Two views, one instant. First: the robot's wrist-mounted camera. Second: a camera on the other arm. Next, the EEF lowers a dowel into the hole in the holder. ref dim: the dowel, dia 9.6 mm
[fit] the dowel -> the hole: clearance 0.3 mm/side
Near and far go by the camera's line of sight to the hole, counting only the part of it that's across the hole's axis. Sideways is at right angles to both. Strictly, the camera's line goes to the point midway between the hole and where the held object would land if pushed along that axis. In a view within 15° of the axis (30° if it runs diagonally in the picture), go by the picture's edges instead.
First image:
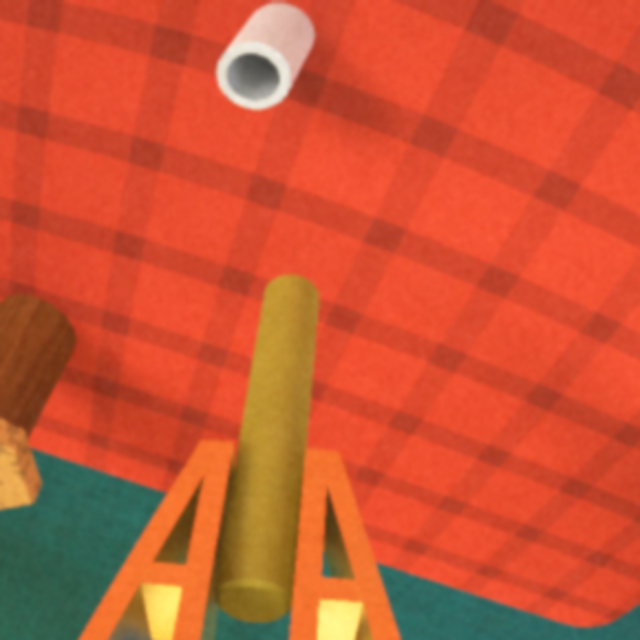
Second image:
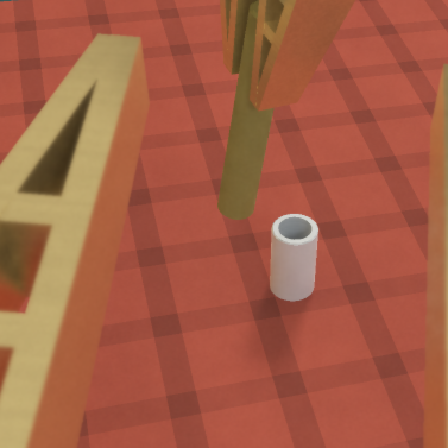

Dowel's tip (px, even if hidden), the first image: x=292, y=294
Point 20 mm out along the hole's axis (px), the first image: x=223, y=125
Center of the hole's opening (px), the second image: x=295, y=228
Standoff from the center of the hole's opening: 29.1 mm

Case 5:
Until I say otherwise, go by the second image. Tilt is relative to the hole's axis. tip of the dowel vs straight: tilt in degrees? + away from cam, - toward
+4°
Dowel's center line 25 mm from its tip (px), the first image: x=279, y=391

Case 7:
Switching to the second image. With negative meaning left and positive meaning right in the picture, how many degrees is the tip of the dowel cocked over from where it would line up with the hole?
-7°

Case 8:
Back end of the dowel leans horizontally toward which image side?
Right
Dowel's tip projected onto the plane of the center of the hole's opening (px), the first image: x=321, y=205
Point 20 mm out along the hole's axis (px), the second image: x=298, y=176
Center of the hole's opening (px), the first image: x=253, y=77
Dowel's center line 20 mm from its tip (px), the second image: x=245, y=151
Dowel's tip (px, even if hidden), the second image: x=235, y=208

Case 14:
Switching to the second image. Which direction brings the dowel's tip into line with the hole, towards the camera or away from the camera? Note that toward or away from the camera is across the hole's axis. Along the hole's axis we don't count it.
Away

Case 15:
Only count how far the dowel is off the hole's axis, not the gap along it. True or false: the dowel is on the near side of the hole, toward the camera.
True
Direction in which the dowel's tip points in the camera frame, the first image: [0.06, -0.79, 0.61]
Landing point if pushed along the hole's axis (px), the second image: x=234, y=288
